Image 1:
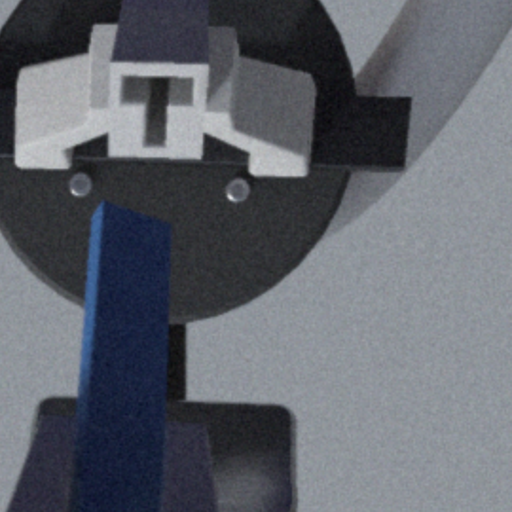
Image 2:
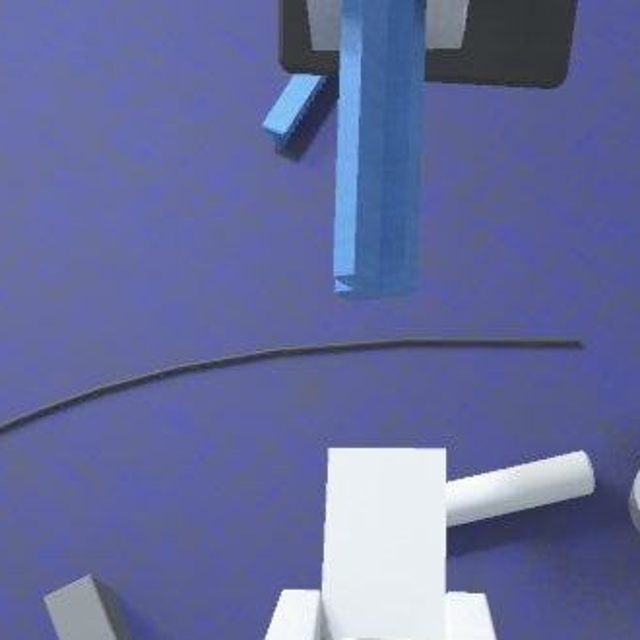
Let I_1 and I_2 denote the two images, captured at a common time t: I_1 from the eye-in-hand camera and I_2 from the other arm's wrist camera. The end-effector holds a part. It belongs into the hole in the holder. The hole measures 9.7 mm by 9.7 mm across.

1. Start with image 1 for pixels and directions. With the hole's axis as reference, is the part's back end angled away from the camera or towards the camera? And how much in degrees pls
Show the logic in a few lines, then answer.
Tip at (121, 230)
30 mm back along its center line: (108, 437)
If it were straight, that would be at (102, 374)
The difference has a component of 72.1 px away from the camera
At about 7.07 px/mm, that's 72.1 / 7.07 = 10.2 mm
Its back end leans asin(10.2 / 30) = 20° that way, so its tip points towards the camera
So: 20 degrees away
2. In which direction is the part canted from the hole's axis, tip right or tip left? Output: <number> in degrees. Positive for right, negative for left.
-3
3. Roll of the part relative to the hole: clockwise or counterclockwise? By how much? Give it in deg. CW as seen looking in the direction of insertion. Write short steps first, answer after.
Across its tip, its midline runs from (93, 220) to (150, 240)
Matched to the hole, that would run from (90, 229) to (153, 231)
So it's rolled about 25° clockwise
So: 25 degrees clockwise
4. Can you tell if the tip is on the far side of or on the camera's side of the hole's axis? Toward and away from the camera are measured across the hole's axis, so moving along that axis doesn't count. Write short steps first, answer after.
Image 1: tip at (121, 230), hole at (156, 112)
Image 2: tip at (363, 291), hole at (388, 472)
Let g be the gap along the axis, d the offset away from image 1's camera, and s the offset to the right in image 1
s ≈ -2.8 mm
In image 1 it looks 14.5 mm out along the axis: 0.38 g + 0.92 d + 0.02 s = 14.5
In image 2 it looks 21.2 mm out along the axis: 0.91 g + 0.4 d + 0.04 s = 21.2
Solving: g = 20.1 mm, d = 7.5 mm
So: far side
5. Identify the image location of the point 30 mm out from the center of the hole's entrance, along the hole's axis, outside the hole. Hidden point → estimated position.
(146, 218)
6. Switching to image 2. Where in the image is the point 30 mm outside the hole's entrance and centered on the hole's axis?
(394, 256)
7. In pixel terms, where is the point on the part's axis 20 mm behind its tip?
(369, 118)
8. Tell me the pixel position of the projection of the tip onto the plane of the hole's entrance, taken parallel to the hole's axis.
(357, 445)
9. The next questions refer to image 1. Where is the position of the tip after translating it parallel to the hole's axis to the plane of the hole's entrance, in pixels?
(131, 161)
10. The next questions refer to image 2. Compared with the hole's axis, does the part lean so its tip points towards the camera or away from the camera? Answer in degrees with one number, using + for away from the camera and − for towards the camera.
+20
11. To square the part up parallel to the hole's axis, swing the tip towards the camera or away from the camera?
towards
